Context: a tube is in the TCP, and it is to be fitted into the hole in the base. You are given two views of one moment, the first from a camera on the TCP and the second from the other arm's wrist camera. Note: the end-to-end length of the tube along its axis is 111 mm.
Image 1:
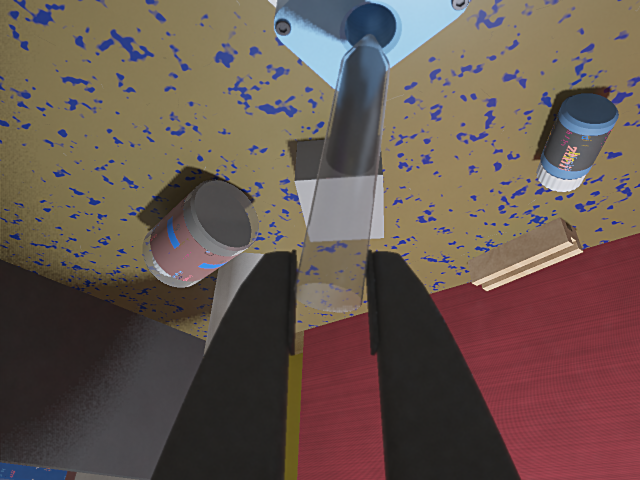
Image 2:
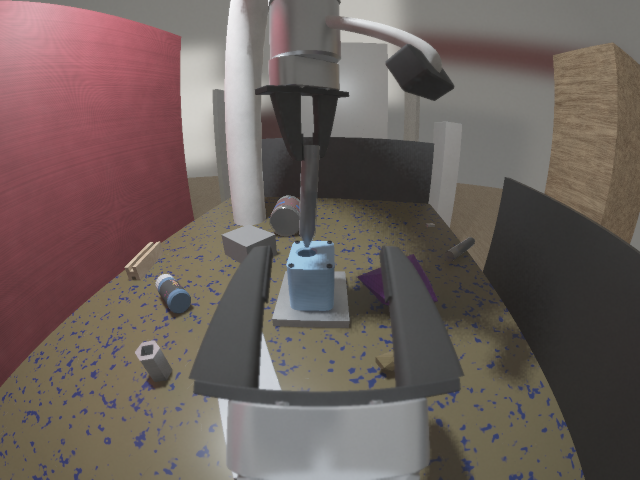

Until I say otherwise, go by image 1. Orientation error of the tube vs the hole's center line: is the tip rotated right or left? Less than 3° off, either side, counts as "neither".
right

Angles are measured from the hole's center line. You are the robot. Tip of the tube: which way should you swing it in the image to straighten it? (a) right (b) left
b

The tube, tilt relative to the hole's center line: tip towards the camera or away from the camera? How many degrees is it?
2° towards

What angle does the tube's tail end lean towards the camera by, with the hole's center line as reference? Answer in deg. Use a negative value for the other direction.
-2
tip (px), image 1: [369, 39]
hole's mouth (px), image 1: [370, 31]
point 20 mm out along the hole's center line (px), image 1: [372, 62]
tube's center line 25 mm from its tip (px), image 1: [362, 82]
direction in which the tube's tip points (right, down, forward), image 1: [0.16, -0.85, 0.50]
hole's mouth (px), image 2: [306, 251]
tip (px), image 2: [306, 247]
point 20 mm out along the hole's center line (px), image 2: [306, 235]
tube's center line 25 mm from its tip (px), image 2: [307, 225]
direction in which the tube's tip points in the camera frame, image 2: [-0.05, 0.96, 0.29]
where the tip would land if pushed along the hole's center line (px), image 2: [307, 251]
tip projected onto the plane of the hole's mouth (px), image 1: [369, 31]

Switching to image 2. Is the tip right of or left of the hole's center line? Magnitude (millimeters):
0.4 mm right

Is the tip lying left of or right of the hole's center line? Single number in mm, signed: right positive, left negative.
0.4
